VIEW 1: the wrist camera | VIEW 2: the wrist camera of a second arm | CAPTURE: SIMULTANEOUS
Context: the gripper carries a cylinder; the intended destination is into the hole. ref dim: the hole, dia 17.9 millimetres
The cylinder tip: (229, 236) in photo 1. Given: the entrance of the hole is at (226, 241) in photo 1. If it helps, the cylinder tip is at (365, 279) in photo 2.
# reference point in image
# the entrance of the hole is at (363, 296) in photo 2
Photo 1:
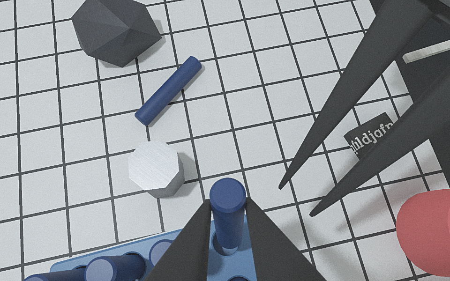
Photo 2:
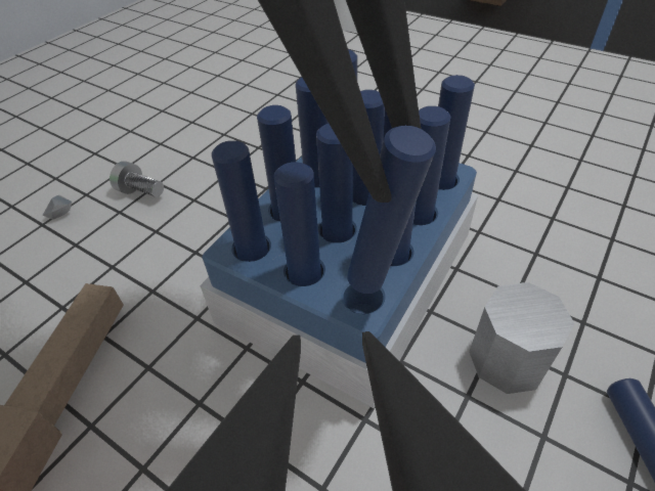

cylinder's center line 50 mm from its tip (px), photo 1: (228, 212)
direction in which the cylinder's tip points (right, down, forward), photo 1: [0.02, 0.49, 0.87]
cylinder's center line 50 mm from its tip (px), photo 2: (391, 199)
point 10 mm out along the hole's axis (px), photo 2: (363, 281)
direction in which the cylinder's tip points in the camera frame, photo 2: [-0.11, 0.59, 0.80]
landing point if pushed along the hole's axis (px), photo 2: (364, 301)
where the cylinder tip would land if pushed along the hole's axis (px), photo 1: (229, 237)
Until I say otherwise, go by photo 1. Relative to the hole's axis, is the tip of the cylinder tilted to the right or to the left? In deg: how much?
right, 1°
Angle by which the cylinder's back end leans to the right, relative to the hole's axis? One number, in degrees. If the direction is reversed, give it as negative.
-1
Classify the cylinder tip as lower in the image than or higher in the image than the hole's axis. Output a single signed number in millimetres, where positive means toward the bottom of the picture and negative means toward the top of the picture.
-2.5
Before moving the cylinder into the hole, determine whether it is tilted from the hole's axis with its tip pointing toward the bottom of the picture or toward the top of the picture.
down
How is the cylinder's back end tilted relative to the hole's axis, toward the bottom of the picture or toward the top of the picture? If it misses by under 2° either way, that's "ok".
up
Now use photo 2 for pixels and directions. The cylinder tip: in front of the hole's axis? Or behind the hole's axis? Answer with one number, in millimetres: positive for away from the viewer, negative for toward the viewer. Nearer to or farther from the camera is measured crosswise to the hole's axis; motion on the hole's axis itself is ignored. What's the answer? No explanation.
-3.2
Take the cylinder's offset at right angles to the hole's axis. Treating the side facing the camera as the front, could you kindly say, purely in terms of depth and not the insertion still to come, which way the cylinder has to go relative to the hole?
Toward the back
